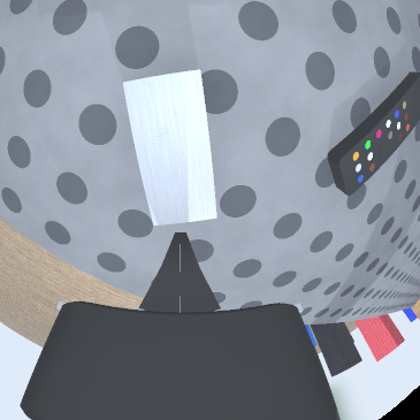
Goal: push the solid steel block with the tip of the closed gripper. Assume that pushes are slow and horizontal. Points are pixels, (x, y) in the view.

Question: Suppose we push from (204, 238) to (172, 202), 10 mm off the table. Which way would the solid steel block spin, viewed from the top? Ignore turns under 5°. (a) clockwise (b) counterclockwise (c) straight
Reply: a
